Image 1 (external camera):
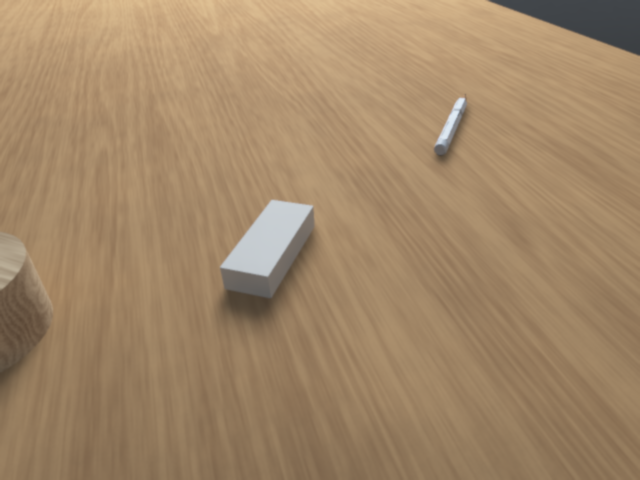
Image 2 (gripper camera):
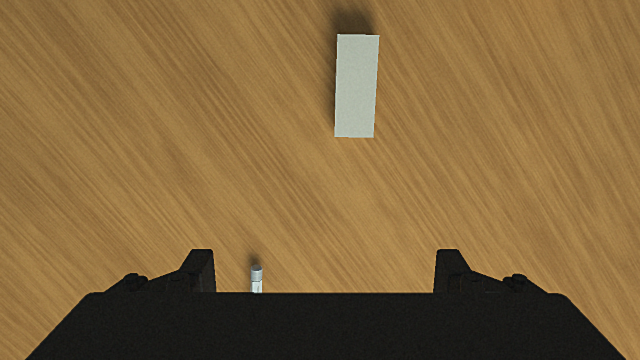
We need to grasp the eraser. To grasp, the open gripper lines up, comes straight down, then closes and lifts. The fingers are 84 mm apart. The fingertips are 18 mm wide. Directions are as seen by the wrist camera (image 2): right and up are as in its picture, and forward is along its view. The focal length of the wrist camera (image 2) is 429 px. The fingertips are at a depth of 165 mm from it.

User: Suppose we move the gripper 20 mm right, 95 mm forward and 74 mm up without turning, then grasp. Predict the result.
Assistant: It's held firmly, and lifts cleanly.

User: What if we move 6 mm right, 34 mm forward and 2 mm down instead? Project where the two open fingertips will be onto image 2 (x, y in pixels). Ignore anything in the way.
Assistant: [245, 262] and [426, 262]

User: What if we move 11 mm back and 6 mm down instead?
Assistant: [207, 295] and [442, 296]

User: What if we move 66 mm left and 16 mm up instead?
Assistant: [42, 232] and [260, 232]

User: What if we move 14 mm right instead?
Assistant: [250, 273] and [469, 273]

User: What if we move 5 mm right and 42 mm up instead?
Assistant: [229, 164] and [448, 164]

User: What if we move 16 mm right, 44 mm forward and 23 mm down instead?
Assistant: [269, 301] and [442, 302]

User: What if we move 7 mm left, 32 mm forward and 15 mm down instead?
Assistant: [217, 290] and [400, 290]

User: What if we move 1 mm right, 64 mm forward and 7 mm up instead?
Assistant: [246, 234] and [404, 235]
